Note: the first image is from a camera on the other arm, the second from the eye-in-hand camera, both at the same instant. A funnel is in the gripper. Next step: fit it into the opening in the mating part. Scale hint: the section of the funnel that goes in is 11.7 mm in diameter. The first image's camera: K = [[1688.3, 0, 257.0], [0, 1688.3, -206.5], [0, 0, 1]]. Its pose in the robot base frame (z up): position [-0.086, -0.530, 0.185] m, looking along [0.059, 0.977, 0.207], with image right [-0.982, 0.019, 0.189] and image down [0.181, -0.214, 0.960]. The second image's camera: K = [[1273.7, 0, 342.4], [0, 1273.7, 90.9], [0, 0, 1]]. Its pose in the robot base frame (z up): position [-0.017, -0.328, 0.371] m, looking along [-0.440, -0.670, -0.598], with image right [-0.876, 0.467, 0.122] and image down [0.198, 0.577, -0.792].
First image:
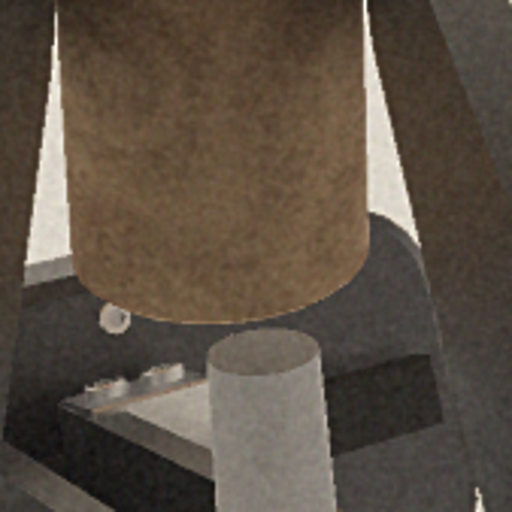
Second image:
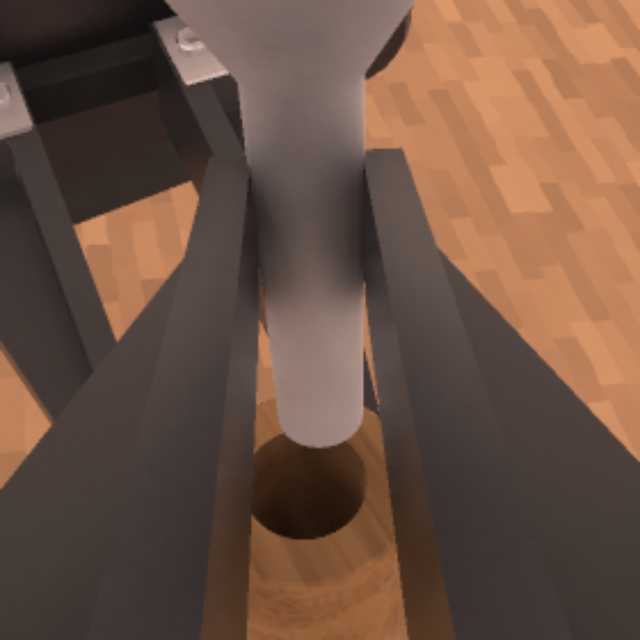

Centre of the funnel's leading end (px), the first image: [262, 351]
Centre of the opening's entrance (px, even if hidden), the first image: [220, 249]
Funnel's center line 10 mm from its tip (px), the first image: [272, 467]
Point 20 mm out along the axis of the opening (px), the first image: [229, 464]
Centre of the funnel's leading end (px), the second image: [320, 414]
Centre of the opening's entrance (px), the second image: [305, 482]
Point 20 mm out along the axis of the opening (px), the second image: [298, 375]
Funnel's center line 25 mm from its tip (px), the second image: [310, 240]
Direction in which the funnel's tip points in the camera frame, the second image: [0.03, 0.84, 0.55]
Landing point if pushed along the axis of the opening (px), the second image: [322, 456]
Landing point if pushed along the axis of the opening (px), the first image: [259, 260]
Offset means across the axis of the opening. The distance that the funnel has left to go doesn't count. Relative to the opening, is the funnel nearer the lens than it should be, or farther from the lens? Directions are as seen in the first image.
Nearer
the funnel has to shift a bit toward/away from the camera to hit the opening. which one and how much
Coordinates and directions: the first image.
away, 2 mm
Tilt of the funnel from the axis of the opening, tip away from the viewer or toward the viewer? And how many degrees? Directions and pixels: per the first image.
7.6 deg away
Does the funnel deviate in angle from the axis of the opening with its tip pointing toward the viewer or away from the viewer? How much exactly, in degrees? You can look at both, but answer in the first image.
7.6 deg away
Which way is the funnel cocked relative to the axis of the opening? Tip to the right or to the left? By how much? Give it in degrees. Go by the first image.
2.5 deg left
